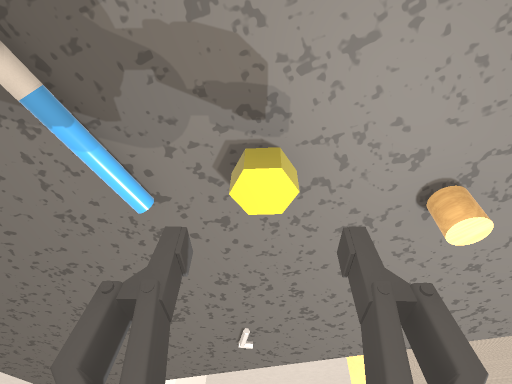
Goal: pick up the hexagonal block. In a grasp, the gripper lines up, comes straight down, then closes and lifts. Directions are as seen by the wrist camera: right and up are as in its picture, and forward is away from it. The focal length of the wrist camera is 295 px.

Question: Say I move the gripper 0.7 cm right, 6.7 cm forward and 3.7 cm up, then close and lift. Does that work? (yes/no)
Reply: yes
